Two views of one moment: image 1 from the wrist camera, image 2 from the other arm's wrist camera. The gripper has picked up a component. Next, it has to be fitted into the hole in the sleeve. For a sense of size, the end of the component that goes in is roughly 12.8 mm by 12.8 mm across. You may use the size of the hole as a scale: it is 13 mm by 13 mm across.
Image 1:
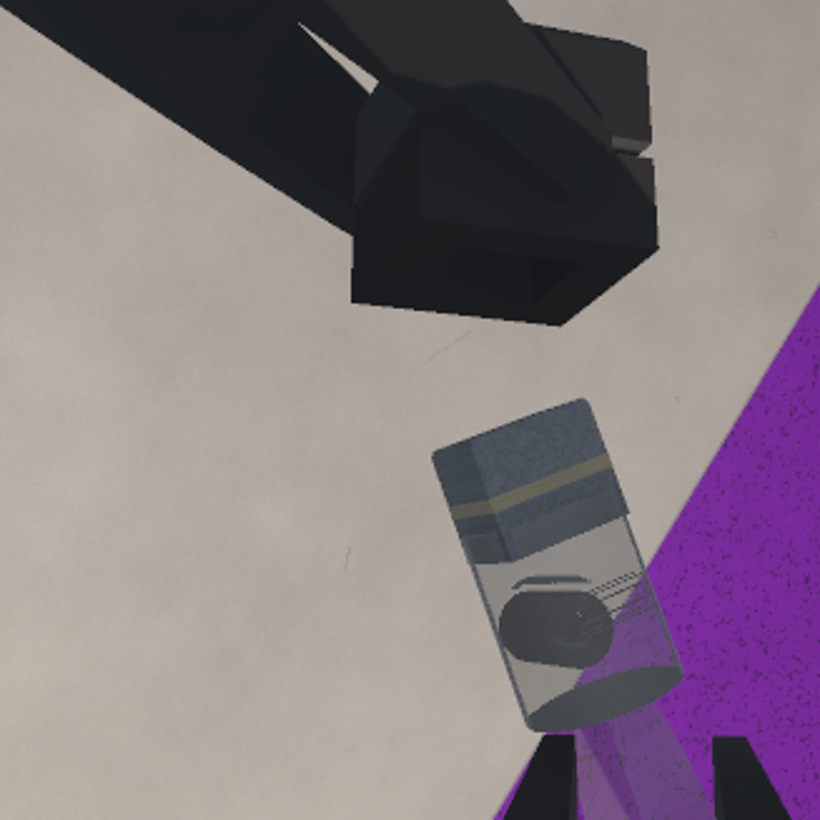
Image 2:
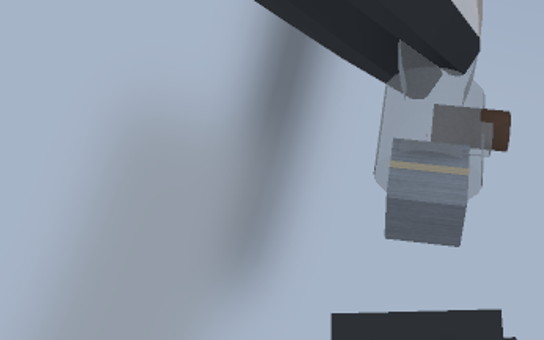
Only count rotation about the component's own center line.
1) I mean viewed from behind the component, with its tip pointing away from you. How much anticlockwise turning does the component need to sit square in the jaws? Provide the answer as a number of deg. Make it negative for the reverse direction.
26.4
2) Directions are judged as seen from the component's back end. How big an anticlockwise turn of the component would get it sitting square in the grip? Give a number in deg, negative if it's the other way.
26.4
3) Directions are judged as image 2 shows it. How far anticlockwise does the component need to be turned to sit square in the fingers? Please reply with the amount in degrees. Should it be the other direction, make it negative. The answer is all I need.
-26.4
